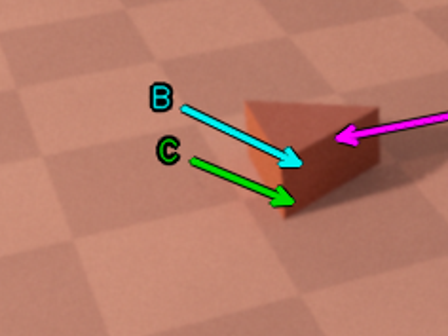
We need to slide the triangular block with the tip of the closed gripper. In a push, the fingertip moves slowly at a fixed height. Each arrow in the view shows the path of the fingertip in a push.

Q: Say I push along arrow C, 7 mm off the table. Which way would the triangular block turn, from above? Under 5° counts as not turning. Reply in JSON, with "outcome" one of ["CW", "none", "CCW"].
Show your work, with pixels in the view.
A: The push goes from (193, 161) to (290, 201).
In the view, it goes mostly right.
The center of mass is at (303, 150). Projected to the push's height, it's at (303, 160).
The push's line passes below the center of mass.
Pushing right, below the center of mass, turns it counterclockwise.
Answer: {"outcome": "CCW"}
